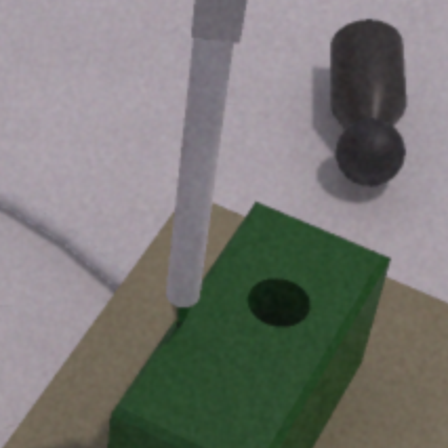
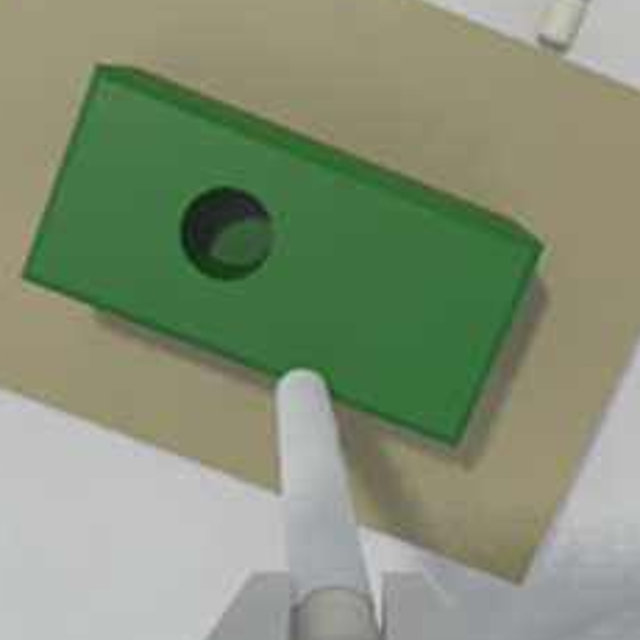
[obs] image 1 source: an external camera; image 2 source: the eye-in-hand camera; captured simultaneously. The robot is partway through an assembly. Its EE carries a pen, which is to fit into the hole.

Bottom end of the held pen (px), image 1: (178, 326)
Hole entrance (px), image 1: (278, 302)
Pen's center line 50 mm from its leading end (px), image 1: (194, 200)
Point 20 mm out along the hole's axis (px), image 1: (289, 251)
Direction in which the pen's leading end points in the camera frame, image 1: [0.03, 0.62, 0.79]
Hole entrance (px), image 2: (226, 234)
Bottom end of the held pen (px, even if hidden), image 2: (299, 375)
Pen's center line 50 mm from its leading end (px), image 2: (310, 454)
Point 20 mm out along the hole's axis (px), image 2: (216, 248)
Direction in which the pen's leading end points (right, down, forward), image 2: [-0.06, -0.21, 0.98]
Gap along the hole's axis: 0.2 mm
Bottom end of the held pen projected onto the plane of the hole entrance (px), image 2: (299, 374)
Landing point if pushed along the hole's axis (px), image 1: (178, 327)
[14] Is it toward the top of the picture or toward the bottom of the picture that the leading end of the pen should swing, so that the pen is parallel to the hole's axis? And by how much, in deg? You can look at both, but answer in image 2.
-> 0 deg
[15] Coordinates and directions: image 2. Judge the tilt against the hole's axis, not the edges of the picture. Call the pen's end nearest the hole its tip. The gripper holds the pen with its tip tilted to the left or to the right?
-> The tip is tilted to the left.
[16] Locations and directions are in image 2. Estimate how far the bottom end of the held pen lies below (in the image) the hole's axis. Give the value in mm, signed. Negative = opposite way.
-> 24.2
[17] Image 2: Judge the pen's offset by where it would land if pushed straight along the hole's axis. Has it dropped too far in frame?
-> Yes
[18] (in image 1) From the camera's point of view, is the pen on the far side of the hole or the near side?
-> The near side
